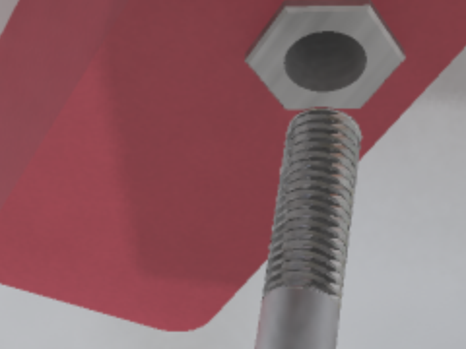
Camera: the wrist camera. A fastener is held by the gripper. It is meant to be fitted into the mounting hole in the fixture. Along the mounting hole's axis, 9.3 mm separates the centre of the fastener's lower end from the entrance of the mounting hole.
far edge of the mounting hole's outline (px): (326, 91)
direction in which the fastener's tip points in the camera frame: [0.12, -0.87, 0.47]
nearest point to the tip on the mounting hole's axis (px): (328, 127)

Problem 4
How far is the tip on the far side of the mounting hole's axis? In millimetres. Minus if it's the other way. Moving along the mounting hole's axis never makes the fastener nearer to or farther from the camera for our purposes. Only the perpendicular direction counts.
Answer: 0
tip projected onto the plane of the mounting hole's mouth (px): (321, 65)
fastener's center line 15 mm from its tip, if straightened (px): (330, 245)
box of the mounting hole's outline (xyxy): [284, 31, 366, 91]
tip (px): (324, 131)
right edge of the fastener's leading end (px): (360, 132)
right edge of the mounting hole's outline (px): (366, 59)
